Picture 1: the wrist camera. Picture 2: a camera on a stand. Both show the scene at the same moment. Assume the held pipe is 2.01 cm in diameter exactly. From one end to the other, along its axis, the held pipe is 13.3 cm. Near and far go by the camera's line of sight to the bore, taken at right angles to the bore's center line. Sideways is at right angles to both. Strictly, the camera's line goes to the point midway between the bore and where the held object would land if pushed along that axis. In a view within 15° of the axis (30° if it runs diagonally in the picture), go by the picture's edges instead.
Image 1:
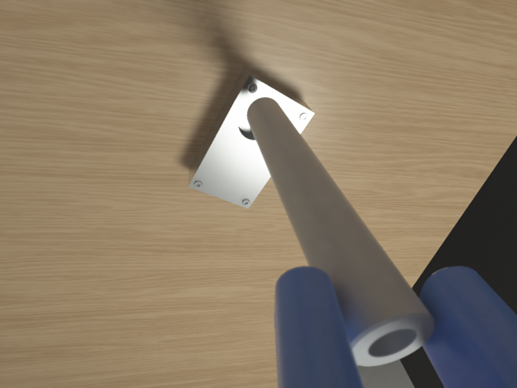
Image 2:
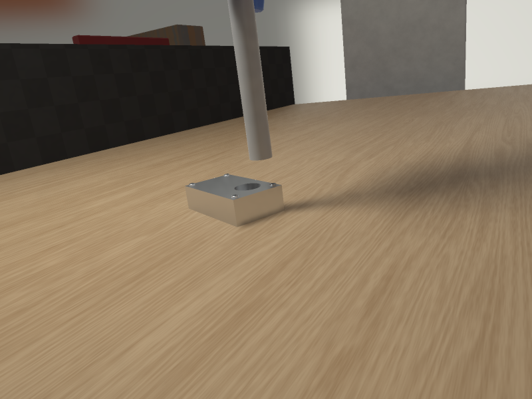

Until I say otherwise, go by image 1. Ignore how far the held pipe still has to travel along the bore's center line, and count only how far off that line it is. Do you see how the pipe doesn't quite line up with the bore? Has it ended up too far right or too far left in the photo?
It's ended up too far right.

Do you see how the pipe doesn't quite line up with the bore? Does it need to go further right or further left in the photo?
It needs to go further left.

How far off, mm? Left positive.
-6.5 mm

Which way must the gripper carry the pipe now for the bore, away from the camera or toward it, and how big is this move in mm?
Away from the camera, 15.2 mm.

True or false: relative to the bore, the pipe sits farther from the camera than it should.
False

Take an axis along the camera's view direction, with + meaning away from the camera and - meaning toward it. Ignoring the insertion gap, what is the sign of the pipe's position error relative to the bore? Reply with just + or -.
-
